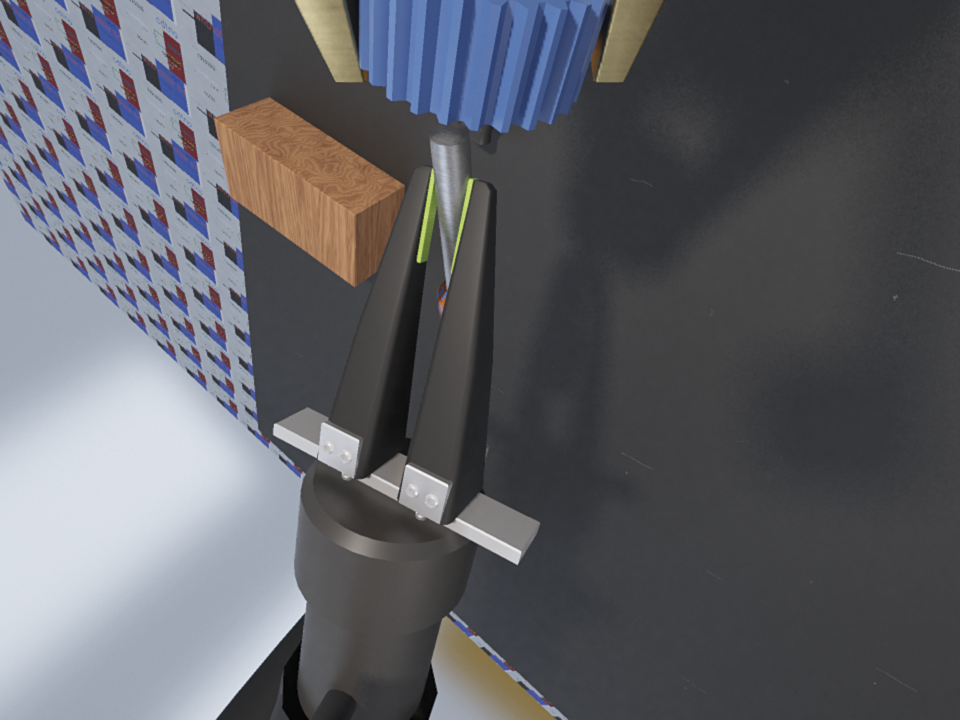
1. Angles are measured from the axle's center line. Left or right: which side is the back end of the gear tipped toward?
Right
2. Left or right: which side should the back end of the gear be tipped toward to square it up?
Left
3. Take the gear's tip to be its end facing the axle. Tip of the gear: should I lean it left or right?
Right.
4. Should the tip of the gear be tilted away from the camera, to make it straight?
No
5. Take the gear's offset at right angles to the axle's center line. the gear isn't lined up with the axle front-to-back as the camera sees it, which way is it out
forward, toward the camera
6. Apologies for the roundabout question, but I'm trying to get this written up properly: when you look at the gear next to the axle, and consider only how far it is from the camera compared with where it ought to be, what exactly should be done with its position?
Move it farther from the camera
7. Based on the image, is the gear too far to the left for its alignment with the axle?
No
